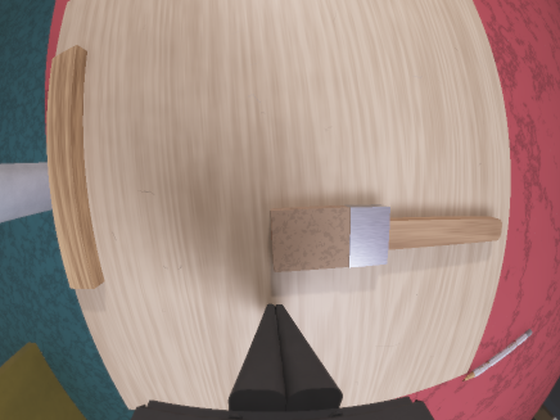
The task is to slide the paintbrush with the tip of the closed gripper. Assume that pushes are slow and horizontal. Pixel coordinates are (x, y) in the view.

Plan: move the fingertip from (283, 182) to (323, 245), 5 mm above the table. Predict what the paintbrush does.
It slides, and turns counterclockwise by about 15° (seen from above).
